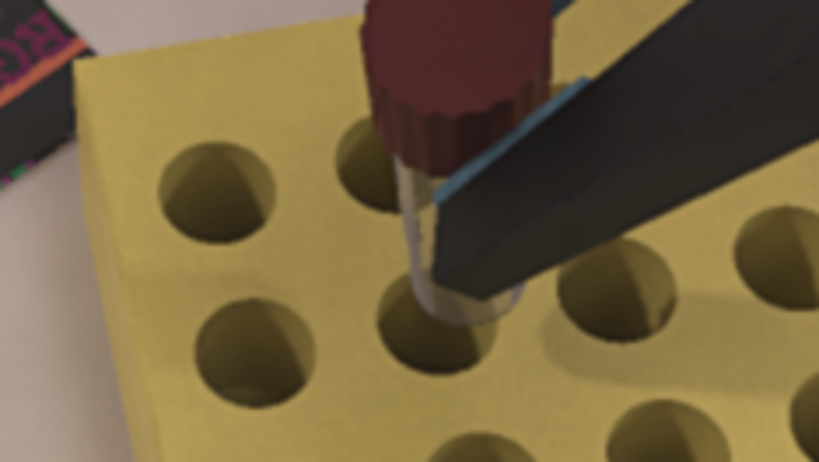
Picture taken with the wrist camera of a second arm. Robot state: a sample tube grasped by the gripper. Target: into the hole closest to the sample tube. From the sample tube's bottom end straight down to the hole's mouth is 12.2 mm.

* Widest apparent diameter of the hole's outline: 123 px
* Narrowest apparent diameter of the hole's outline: 108 px
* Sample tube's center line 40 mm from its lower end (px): (458, 68)
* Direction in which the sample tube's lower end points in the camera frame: [0.18, 0.23, 0.96]
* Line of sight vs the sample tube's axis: 21.4°
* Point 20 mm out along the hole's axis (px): (469, 215)
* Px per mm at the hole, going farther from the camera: 9.2
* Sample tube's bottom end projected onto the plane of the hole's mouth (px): (450, 336)
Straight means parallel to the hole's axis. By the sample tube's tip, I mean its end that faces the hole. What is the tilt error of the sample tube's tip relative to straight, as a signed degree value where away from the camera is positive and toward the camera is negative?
+9.7°
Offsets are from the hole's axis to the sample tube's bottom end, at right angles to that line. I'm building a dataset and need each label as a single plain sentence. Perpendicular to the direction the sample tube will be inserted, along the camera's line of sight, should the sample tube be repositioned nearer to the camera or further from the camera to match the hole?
It should be repositioned further from the camera.
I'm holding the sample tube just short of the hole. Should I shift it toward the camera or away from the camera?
I should shift it away from the camera.
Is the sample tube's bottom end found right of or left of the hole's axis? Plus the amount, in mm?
Right, 1.6 mm
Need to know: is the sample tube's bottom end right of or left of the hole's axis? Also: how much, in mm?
Right, 1.6 mm
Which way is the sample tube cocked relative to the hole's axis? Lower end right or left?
Right
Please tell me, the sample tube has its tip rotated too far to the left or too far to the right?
Too far to the right.
